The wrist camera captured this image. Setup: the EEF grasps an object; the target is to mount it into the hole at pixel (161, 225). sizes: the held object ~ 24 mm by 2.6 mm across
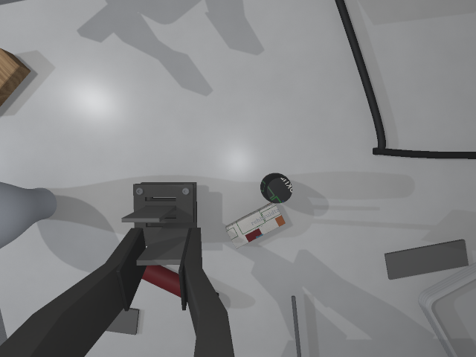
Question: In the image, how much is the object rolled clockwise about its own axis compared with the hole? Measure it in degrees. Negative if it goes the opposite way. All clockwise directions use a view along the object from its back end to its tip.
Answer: 0.2

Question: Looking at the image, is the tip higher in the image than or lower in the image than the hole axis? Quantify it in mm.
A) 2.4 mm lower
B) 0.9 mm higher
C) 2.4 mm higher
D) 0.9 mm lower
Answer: C

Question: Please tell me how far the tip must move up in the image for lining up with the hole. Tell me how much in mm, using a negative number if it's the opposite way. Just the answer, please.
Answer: -2.4

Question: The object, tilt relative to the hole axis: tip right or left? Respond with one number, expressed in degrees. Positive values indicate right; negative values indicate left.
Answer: -4.4

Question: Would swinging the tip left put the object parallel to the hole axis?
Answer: No

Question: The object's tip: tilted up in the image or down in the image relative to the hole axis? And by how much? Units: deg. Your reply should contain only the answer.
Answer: Up, 1.1°

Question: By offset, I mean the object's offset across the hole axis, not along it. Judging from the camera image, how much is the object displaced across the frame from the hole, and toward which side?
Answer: 17.8 mm toward the right

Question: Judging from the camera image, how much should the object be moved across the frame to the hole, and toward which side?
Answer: 17.8 mm toward the left
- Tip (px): (181, 224)
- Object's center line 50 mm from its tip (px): (169, 247)
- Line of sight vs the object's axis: 16.9°
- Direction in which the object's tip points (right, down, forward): [-0.06, -0.08, 0.99]
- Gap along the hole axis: 6.3 mm
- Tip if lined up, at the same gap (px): (158, 227)
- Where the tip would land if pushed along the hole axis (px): (183, 222)
